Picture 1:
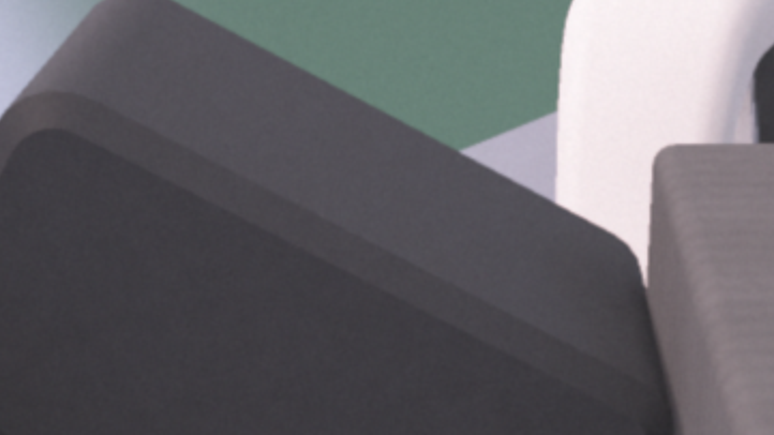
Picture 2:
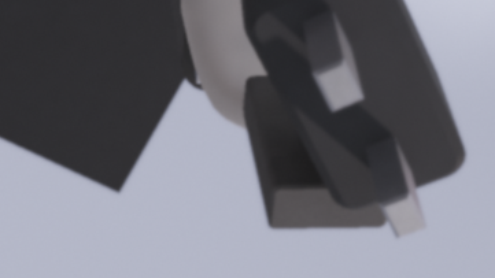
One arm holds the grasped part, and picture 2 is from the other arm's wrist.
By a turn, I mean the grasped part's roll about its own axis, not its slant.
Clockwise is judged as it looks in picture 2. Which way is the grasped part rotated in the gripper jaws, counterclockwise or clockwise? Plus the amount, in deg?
counterclockwise, 28 deg
